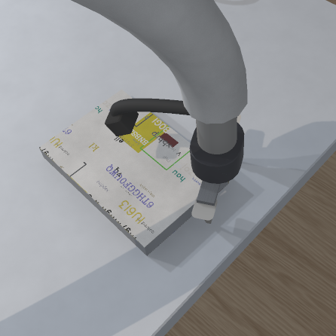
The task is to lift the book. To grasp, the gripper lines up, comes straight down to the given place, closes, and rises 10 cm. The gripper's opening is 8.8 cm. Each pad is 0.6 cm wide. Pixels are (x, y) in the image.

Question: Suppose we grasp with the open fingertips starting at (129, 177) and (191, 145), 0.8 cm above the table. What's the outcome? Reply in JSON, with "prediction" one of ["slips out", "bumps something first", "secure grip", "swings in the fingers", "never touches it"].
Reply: {"prediction": "bumps something first"}
